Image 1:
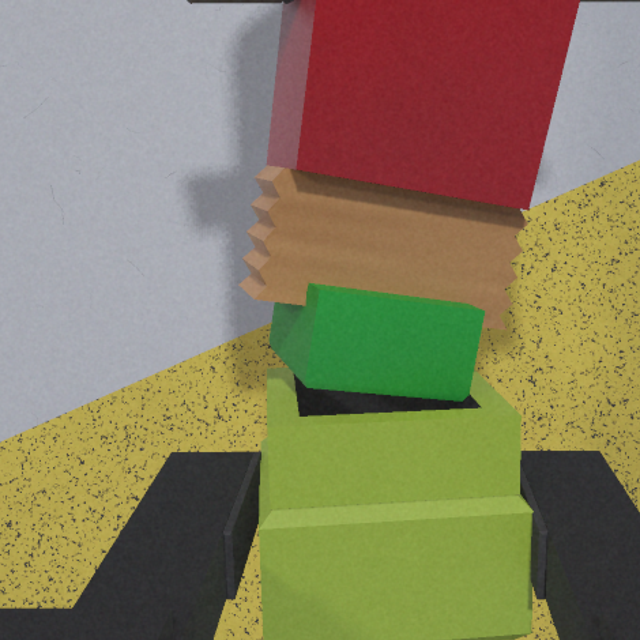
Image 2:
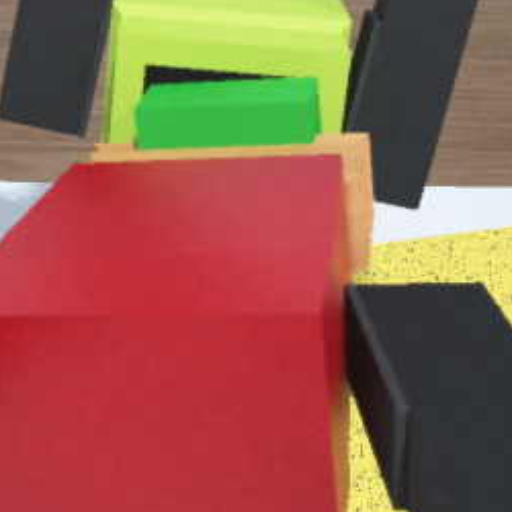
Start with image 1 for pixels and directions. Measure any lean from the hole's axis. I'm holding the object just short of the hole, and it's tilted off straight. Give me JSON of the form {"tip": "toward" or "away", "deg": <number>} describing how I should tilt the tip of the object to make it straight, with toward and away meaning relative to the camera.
{"tip": "away", "deg": 2}
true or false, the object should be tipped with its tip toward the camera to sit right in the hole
false
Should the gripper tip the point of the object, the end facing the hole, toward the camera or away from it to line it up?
Away from it
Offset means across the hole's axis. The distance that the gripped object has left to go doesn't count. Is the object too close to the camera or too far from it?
Too close
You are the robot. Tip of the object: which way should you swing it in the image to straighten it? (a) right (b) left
a
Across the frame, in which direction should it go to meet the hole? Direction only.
right
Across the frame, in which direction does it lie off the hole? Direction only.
left
